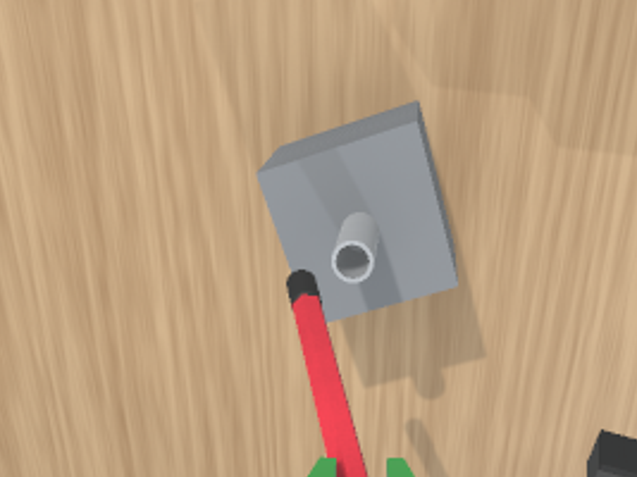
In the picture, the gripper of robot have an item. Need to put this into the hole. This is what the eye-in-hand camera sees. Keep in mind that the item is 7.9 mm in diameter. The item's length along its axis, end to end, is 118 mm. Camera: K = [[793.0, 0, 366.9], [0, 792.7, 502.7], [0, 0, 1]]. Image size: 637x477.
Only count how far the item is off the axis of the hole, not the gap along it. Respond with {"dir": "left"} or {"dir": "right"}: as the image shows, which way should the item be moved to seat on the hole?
{"dir": "right"}
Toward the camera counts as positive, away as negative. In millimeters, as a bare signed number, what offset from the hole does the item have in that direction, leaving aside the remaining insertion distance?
-4.3
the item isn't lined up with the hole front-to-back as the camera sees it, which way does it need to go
forward, toward the camera
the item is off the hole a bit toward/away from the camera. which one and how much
away, 4.3 mm
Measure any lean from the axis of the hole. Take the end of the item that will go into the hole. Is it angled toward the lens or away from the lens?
Toward the lens
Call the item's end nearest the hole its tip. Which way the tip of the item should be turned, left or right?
It should be turned to the right.
